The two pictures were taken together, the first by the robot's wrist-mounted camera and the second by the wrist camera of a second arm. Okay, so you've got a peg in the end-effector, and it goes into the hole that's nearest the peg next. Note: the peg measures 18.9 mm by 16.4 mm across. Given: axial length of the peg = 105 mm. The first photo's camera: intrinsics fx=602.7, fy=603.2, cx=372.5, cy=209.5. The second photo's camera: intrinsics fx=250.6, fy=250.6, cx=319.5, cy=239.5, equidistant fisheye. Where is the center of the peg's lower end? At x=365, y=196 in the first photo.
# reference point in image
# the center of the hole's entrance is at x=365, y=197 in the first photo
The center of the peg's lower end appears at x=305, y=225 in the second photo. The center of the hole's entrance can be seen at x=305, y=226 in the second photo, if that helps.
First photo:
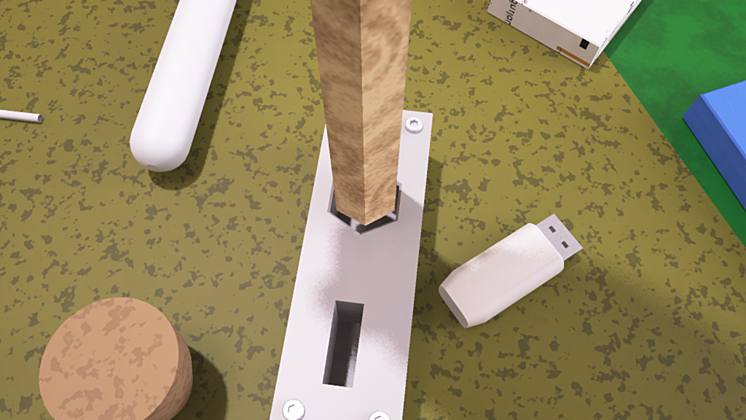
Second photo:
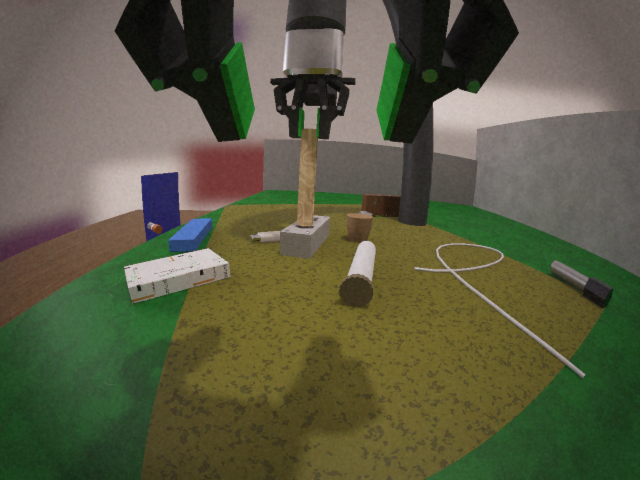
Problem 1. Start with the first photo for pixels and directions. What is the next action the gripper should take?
Turn the peg 7° clockwise, as seen from its upper end. Then push it straight in.
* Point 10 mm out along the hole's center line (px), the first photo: x=365, y=182
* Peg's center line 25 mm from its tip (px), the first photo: x=364, y=153
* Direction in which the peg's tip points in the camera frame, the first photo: [0.00, 0.41, 0.91]
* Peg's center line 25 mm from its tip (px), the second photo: x=306, y=202
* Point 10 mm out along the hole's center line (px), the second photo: x=305, y=217
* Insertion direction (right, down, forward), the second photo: [-0.05, 0.96, 0.28]
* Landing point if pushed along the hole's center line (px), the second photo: x=305, y=226
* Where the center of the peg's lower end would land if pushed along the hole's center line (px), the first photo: x=365, y=198
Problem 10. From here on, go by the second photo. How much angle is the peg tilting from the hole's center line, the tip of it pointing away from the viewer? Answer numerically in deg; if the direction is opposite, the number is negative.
0
